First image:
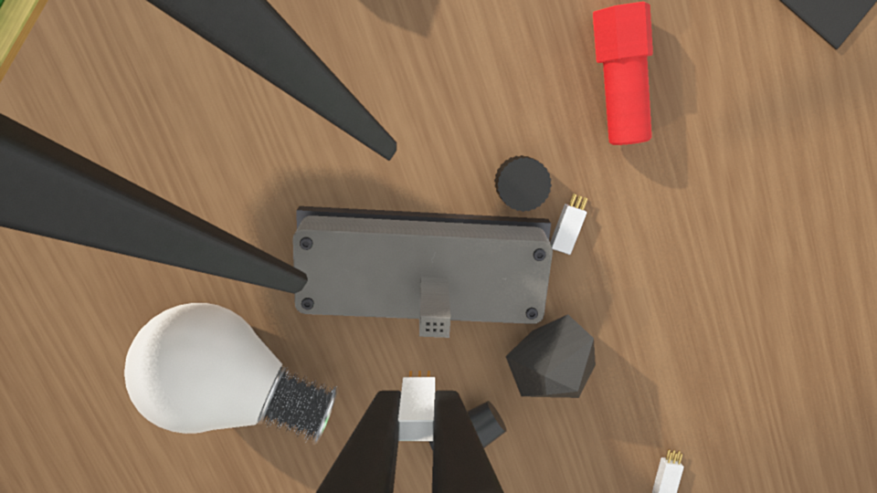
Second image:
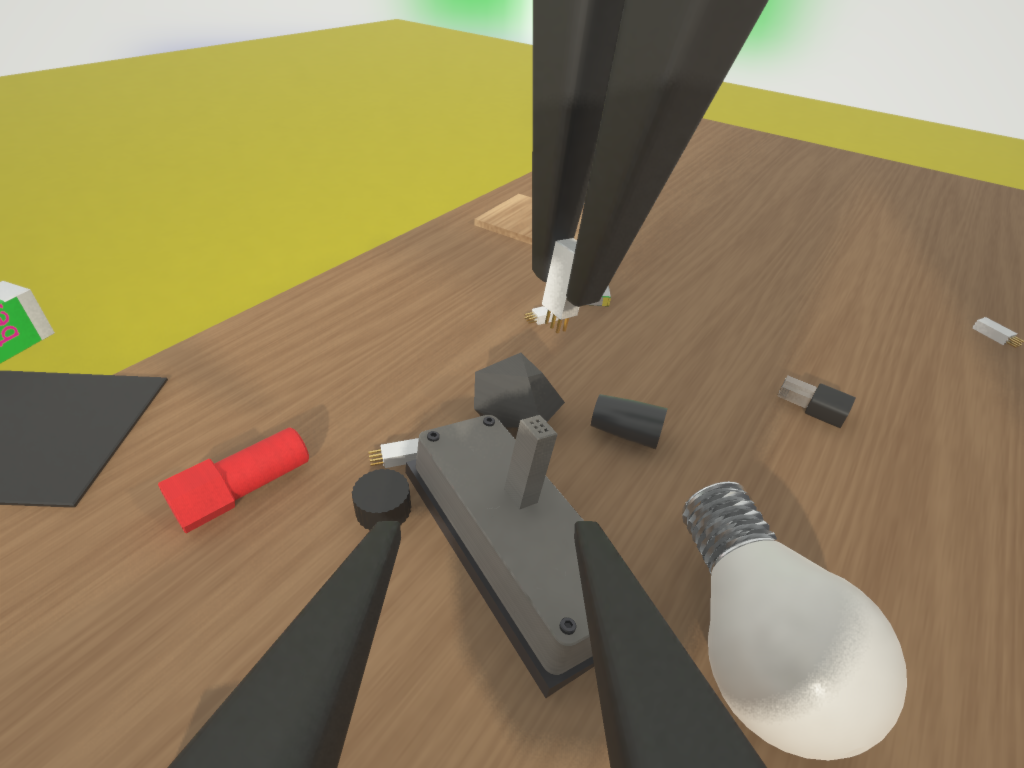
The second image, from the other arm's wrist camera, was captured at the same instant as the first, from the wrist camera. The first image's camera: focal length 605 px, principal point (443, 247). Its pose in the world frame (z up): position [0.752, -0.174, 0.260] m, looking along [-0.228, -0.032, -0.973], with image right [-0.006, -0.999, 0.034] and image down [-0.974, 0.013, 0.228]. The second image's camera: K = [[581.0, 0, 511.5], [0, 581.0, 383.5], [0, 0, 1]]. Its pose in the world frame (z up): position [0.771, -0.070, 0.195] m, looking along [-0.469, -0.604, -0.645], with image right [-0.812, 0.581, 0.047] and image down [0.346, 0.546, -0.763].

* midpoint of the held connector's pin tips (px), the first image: (419, 375)
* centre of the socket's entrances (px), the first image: (434, 327)
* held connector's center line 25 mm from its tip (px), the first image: (416, 430)
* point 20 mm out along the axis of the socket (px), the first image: (435, 357)
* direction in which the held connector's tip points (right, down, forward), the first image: [0.00, -0.34, 0.94]
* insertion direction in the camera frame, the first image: [-0.03, -0.37, 0.93]
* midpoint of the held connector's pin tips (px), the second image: (555, 327)
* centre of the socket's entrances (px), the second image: (539, 426)
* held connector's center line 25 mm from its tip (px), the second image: (574, 247)
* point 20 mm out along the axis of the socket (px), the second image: (551, 379)
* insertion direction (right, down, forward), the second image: [-0.17, 0.80, 0.57]
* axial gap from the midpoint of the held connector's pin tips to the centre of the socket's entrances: 45 mm
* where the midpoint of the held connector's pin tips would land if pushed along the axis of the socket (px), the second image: (526, 442)
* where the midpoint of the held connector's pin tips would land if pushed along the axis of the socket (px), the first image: (421, 304)

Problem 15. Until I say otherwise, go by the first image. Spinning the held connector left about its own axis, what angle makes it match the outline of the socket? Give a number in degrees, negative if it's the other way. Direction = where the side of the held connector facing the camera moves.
-3.5

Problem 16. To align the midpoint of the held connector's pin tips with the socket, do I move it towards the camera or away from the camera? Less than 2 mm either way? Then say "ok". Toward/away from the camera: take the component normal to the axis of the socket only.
away

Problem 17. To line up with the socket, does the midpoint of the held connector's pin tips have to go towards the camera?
no

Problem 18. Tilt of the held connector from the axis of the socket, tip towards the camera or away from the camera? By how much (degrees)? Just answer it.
away, 1.9 degrees

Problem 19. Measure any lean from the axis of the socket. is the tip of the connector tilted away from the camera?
yes

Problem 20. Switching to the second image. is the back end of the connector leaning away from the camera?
no
